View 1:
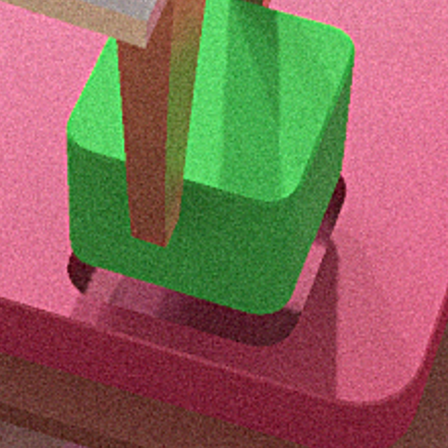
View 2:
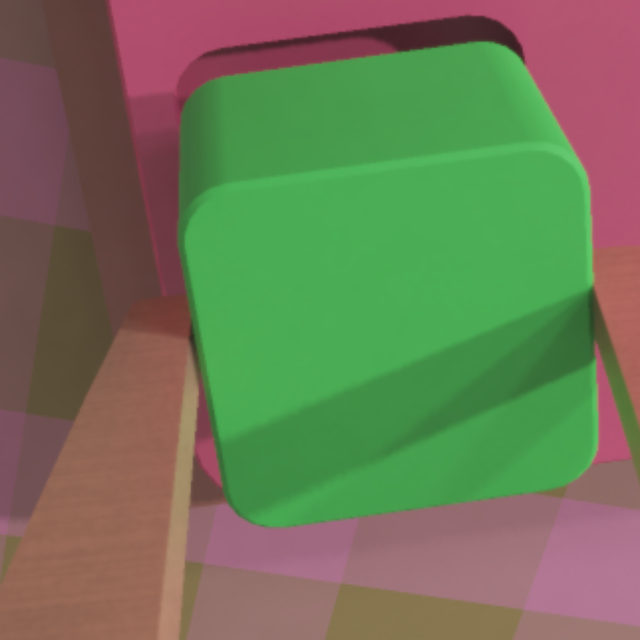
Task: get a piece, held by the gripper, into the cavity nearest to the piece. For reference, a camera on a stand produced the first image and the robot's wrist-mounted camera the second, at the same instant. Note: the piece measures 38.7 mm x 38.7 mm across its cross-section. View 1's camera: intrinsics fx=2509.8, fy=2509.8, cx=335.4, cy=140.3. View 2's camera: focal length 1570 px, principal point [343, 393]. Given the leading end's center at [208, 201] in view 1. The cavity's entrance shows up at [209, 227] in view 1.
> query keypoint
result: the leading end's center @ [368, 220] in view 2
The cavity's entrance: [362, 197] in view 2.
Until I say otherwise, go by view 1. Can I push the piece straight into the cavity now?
Yes. It's lined up and straight, so guide it straight in.
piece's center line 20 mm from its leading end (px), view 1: [211, 129]
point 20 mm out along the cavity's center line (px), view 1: [211, 158]
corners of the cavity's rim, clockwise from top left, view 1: [138, 107], [356, 171], [284, 356], [55, 286]
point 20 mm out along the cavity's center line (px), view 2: [378, 270]
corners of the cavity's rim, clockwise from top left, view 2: [164, 55], [522, 7], [540, 324], [219, 367]
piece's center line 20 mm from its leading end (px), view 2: [386, 298]
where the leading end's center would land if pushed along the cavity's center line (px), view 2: [362, 194]
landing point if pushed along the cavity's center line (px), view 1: [207, 227]
